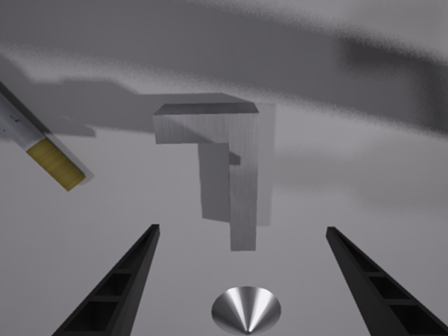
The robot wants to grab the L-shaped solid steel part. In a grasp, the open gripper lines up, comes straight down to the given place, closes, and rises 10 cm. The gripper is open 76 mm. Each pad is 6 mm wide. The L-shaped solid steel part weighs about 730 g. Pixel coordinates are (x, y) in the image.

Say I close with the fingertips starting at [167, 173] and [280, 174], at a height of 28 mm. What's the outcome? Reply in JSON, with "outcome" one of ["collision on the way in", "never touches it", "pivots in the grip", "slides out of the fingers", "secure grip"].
{"outcome": "secure grip"}
